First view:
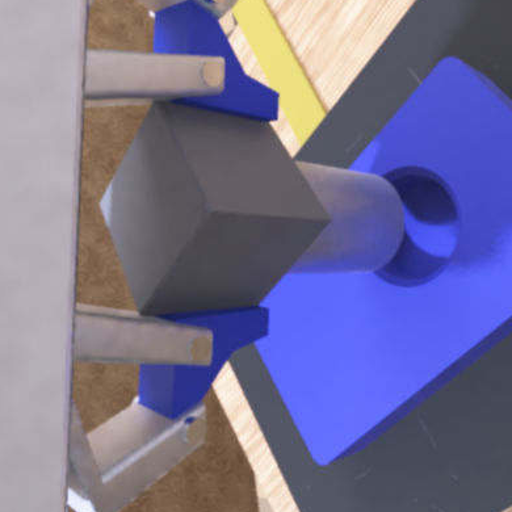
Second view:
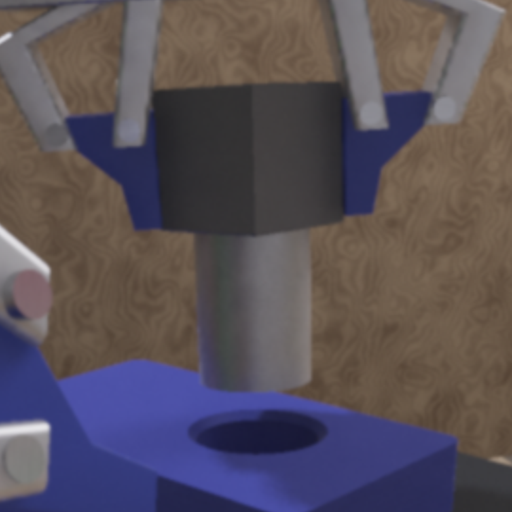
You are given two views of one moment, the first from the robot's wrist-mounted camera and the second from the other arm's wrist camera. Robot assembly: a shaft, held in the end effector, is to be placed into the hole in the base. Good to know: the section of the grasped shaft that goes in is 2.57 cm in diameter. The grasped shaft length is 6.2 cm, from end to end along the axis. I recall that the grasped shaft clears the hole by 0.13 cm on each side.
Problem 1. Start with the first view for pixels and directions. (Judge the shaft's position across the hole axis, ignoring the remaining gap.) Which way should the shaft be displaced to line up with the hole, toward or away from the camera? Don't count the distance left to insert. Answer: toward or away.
toward
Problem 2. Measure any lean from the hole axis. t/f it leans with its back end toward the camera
false
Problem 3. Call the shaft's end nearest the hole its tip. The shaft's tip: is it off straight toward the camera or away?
Toward, by 3°.
